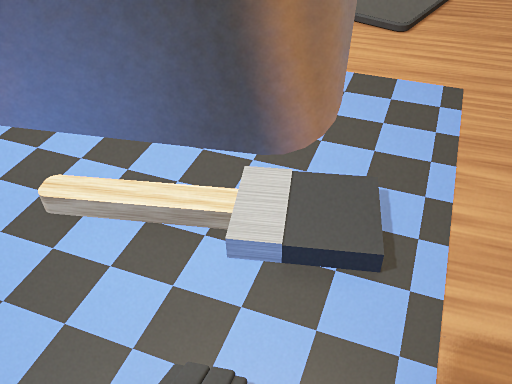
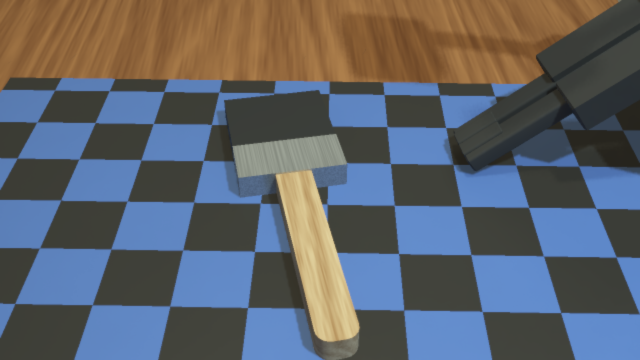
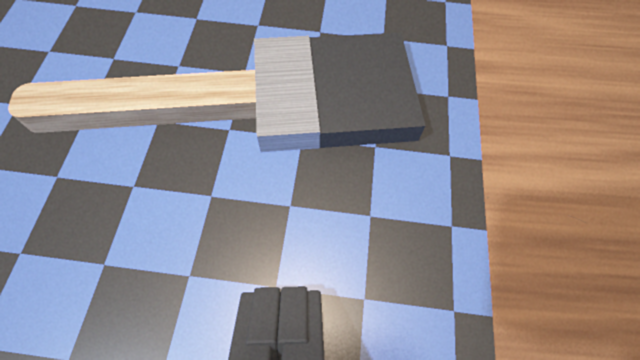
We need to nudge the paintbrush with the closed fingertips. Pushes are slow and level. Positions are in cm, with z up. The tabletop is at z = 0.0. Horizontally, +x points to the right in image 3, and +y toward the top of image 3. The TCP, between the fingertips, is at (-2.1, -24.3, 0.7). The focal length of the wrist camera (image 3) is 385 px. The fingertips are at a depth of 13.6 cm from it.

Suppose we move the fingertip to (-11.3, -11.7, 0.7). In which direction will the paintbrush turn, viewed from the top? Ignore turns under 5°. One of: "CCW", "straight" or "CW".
CW
